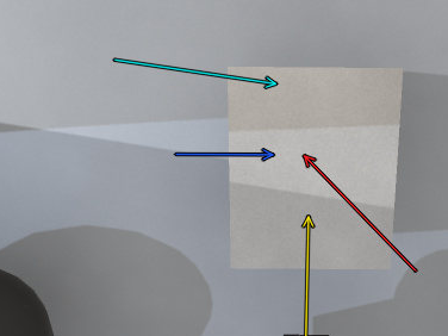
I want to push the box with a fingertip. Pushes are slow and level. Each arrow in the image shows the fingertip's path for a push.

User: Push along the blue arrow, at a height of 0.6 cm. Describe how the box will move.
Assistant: It slides along with almost no turn.

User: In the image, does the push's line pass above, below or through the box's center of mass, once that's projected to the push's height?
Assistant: Through it

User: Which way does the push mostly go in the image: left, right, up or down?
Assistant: right
